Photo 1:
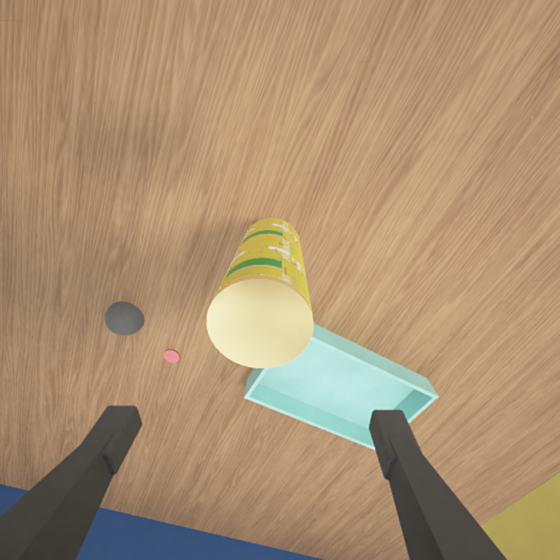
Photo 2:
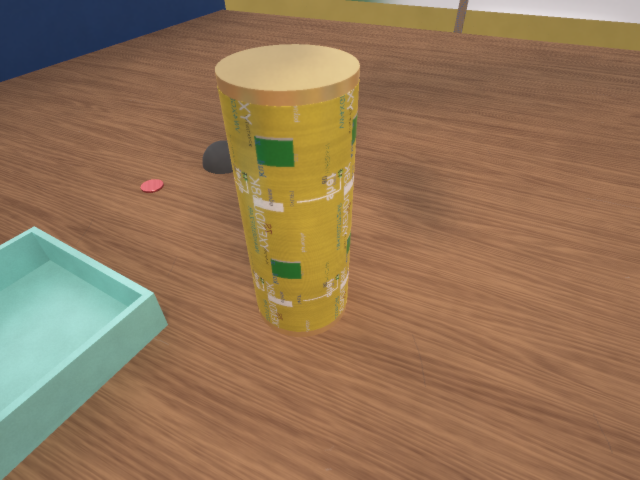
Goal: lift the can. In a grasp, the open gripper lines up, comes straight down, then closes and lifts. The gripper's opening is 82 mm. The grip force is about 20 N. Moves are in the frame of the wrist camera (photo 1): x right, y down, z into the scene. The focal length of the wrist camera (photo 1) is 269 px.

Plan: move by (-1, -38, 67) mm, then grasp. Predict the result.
It's held firmly, and lifts cleanly.
